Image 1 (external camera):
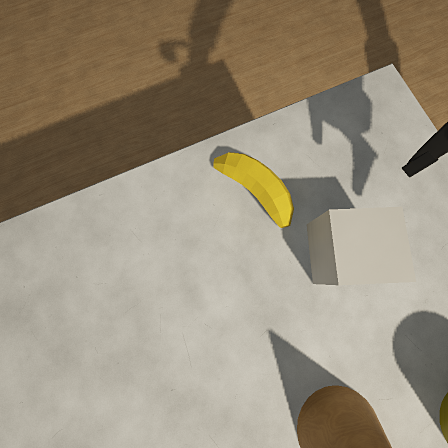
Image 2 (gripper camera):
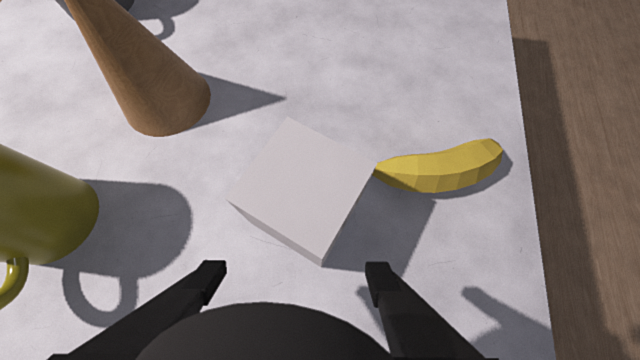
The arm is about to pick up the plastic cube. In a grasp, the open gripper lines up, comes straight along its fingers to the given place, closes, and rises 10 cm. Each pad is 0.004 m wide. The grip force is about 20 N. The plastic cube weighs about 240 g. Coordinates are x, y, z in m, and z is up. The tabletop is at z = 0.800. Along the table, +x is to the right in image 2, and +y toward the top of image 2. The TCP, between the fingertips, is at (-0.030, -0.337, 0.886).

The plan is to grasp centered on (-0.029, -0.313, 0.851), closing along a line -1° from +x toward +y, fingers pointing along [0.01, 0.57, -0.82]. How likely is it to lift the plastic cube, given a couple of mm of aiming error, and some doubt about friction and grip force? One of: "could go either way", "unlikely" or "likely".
unlikely
